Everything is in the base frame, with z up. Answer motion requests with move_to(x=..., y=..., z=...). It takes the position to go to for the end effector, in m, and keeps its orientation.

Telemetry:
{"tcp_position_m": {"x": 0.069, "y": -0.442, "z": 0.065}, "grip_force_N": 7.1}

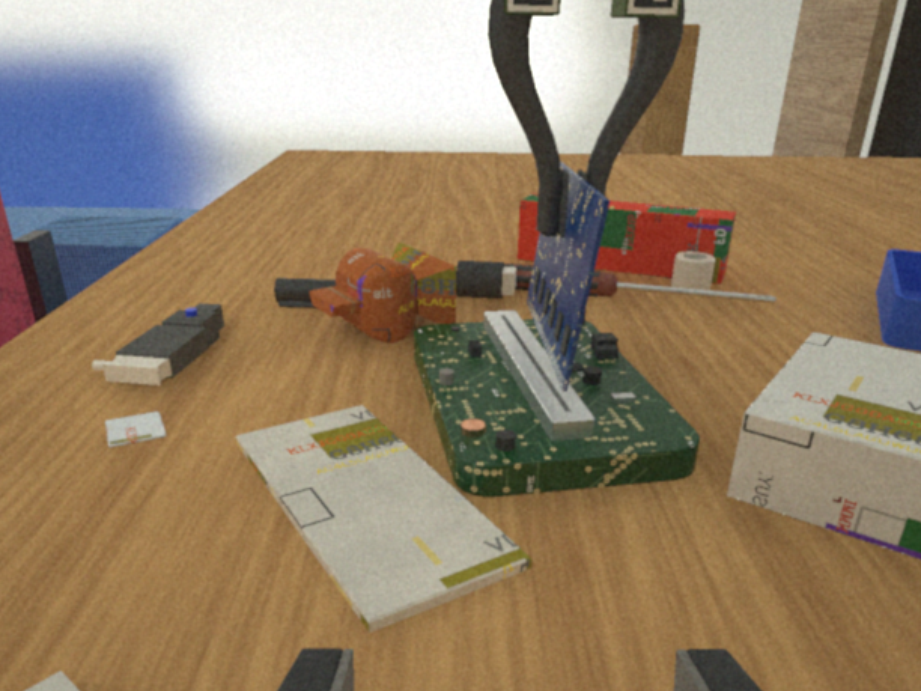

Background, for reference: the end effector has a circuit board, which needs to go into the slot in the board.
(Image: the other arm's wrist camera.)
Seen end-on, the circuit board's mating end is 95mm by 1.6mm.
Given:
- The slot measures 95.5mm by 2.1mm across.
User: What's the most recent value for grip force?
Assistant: 7.1 N
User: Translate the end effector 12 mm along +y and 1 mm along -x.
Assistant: move_to(x=0.068, y=-0.430, z=0.065)
